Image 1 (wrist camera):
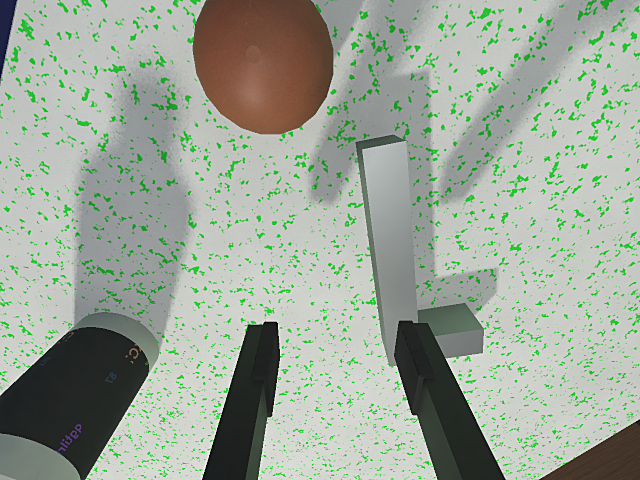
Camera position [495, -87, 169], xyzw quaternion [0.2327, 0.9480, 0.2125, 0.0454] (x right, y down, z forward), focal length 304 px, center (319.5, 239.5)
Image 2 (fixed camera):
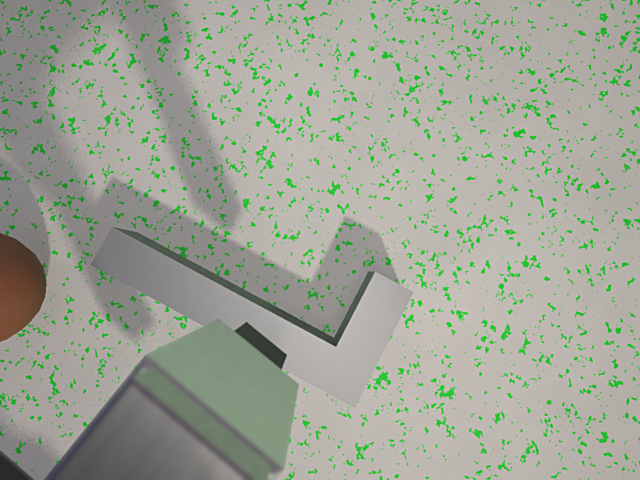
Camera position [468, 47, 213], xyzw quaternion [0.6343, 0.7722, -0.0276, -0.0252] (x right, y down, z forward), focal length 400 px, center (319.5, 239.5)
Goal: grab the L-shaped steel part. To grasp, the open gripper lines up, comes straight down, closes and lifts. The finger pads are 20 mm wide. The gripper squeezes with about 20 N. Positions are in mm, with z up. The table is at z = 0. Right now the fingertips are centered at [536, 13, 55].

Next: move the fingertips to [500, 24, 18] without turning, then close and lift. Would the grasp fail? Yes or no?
No

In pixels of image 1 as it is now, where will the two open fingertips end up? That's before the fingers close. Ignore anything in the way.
[346, 285] and [442, 284]

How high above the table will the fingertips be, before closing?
18 mm

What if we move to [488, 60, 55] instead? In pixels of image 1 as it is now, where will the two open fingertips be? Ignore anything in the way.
[405, 368] and [514, 367]

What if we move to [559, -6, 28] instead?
[230, 297] and [332, 296]

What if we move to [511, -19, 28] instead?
[294, 243] and [405, 242]

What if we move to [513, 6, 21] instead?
[314, 273] and [414, 272]

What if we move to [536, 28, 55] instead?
[295, 360] and [407, 359]

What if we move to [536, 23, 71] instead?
[287, 380] and [412, 378]

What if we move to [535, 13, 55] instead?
[280, 339] and [396, 338]

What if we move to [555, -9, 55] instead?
[219, 323] and [340, 322]
